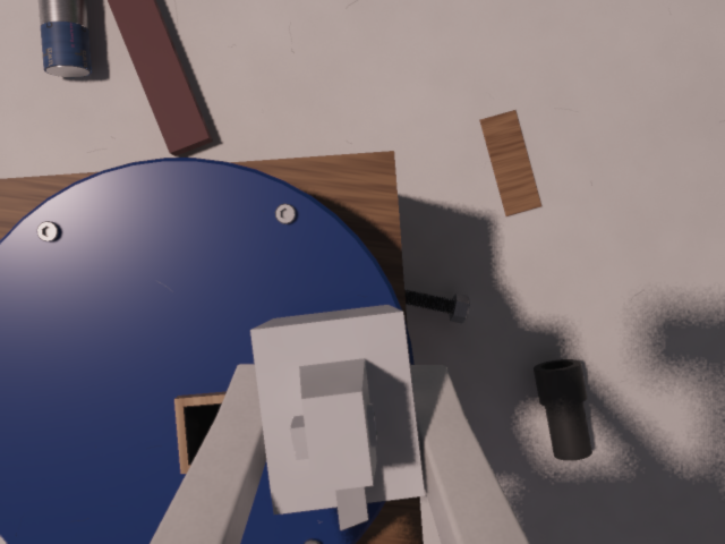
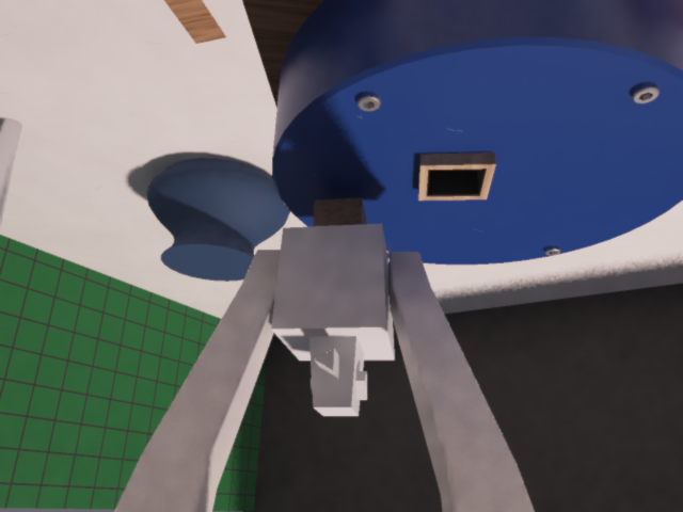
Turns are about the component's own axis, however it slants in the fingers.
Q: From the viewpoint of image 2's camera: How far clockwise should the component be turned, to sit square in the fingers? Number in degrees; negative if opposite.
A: 7

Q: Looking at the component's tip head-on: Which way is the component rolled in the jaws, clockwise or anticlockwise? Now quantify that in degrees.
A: clockwise, 7°

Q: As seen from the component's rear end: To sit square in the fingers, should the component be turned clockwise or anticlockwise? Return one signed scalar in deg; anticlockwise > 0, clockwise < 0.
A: -7

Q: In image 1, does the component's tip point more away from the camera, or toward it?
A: away
